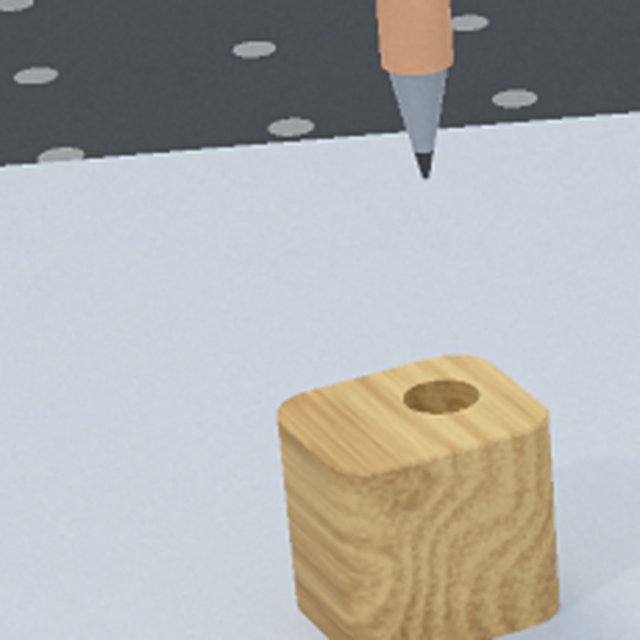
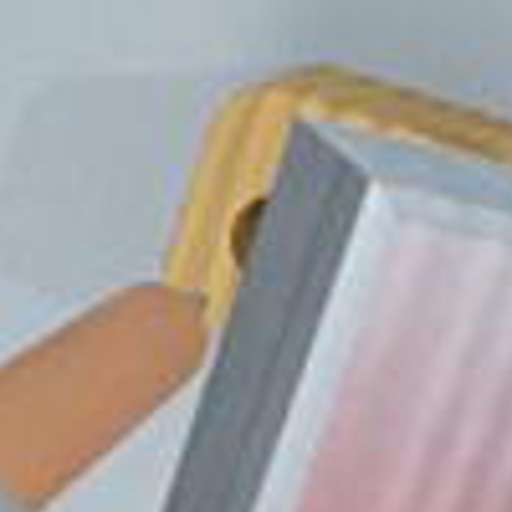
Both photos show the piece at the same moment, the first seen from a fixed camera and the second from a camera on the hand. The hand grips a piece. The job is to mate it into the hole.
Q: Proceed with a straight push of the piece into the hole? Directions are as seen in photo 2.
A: Yes. It's lined up and straight, so guide it straight in.
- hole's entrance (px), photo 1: (441, 396)
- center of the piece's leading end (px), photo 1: (425, 178)
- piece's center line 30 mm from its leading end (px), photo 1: (414, 16)
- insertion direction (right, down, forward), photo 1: [0.03, 0.83, 0.55]
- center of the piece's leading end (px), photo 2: (202, 300)
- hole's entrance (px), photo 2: (279, 242)
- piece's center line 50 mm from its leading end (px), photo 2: (72, 397)
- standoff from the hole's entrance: 43 mm
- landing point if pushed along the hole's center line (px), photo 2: (278, 242)
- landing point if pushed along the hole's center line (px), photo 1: (442, 396)
